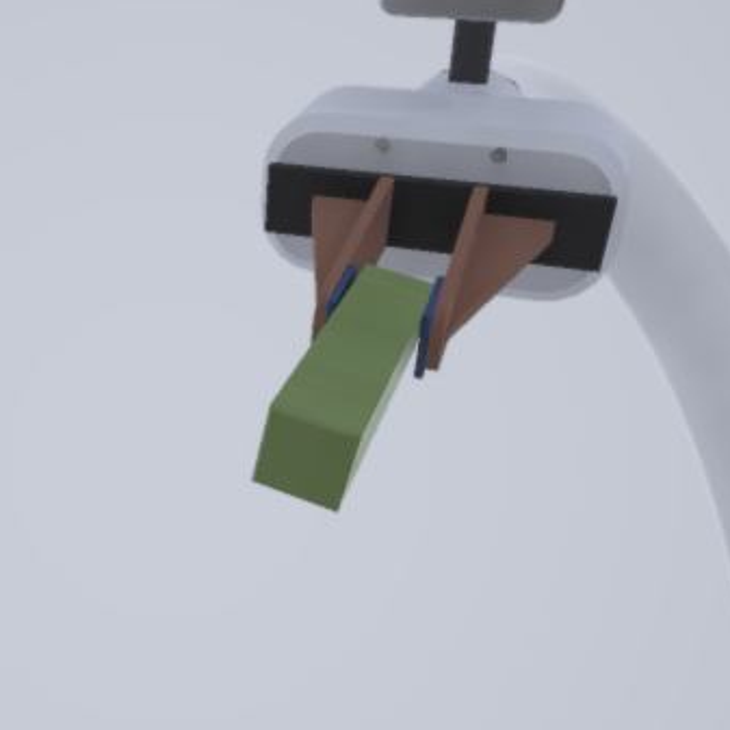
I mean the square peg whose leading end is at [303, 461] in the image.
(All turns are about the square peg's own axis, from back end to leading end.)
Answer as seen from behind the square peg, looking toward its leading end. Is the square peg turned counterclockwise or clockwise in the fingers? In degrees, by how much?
Counterclockwise, 9°
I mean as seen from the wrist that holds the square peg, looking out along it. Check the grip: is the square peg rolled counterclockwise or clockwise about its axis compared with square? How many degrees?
Counterclockwise, 9°
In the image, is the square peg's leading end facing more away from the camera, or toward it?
Toward
